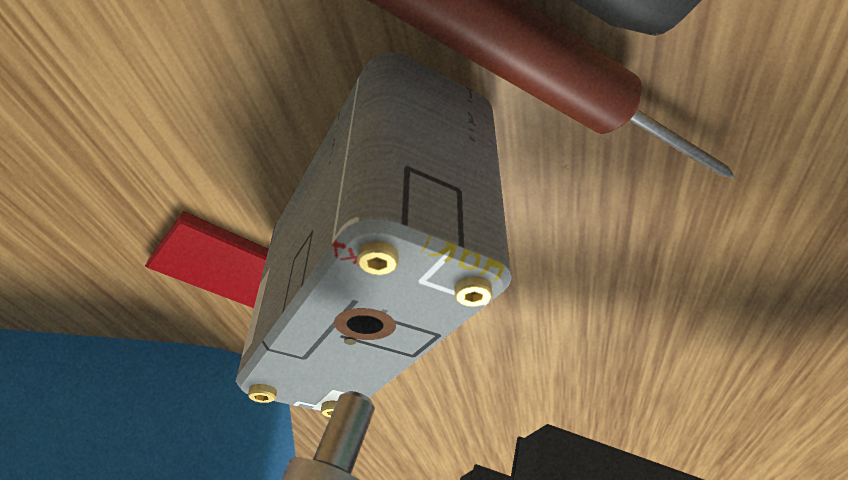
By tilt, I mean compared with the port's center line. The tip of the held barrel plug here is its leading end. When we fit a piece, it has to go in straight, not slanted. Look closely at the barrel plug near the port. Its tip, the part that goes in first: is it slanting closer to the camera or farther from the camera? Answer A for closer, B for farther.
A

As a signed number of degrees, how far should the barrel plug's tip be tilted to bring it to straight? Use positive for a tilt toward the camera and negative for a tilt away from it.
-4°

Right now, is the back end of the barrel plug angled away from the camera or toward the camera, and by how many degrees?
Away from the camera, 4 degrees

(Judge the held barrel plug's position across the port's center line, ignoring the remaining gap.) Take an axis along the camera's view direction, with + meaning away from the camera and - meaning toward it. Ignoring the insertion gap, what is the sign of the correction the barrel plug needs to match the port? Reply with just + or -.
-

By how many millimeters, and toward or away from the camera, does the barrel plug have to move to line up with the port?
0.6 mm toward the camera.

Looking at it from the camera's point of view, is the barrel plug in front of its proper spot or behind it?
behind

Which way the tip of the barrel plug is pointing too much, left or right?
It points too much to the right.
